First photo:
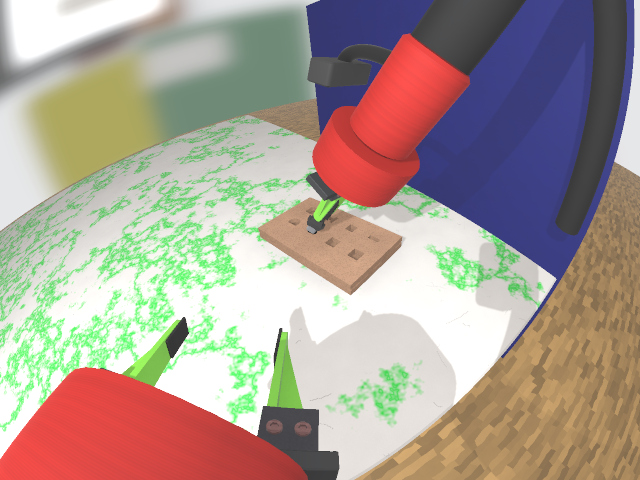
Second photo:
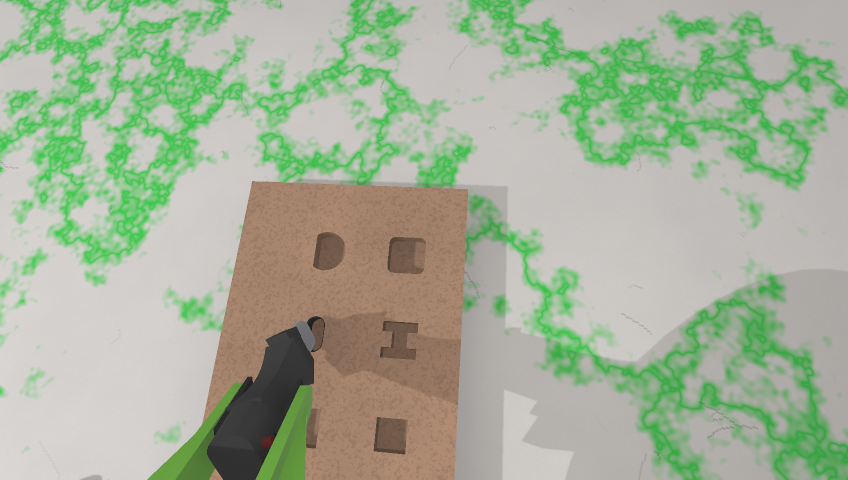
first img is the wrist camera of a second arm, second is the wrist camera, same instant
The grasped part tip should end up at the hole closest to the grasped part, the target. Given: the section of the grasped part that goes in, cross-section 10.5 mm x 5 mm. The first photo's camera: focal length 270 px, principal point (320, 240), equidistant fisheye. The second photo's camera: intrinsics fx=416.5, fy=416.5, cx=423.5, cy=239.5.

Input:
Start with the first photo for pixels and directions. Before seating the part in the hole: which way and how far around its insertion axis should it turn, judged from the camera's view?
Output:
clockwise 24°
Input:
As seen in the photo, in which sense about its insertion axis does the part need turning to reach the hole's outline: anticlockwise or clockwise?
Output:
clockwise
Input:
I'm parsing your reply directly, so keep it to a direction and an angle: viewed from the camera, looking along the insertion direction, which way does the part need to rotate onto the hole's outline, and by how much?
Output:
clockwise 24°
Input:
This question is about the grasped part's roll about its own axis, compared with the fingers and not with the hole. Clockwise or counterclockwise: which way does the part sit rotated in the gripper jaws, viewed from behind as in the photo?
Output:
Counterclockwise
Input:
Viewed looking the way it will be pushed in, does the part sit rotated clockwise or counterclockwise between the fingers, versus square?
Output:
counterclockwise
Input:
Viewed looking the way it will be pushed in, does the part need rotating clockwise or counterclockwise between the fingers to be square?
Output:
clockwise
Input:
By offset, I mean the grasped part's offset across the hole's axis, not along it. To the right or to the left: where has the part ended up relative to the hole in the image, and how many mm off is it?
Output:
To the left, 2 mm
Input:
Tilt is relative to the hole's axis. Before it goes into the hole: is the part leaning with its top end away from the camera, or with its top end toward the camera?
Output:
toward
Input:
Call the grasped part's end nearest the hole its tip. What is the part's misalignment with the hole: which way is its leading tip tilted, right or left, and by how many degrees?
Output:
Left, 26 degrees
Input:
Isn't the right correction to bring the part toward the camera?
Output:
No
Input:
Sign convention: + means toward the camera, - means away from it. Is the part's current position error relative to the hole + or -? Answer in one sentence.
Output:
The error is +.
